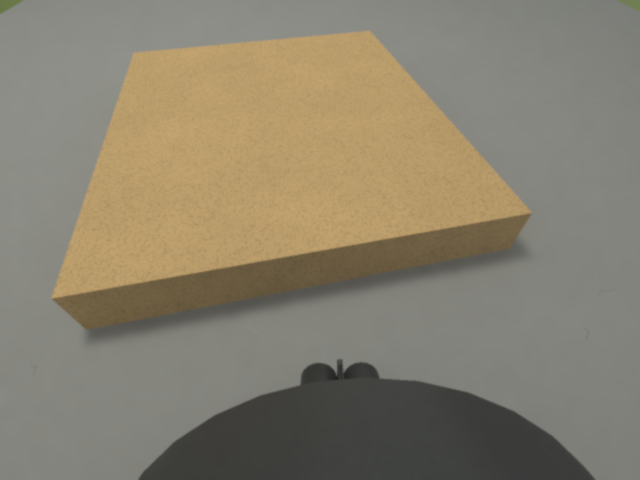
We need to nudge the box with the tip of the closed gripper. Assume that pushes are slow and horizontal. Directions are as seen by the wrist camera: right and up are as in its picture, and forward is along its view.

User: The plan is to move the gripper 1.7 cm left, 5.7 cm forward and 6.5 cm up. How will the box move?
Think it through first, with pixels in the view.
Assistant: The push goes from (339, 375) to (298, 199).
In the view, it goes mostly up.
The center of mass is at (277, 127). Projected to the push's height, it's at (278, 132).
The push's line passes through the center of mass.
Pushing up, through the center of mass, slides it with almost no turn.
Answer: It slides along with almost no turn.

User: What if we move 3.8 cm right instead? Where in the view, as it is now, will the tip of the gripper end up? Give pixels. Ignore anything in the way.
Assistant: (453, 375)
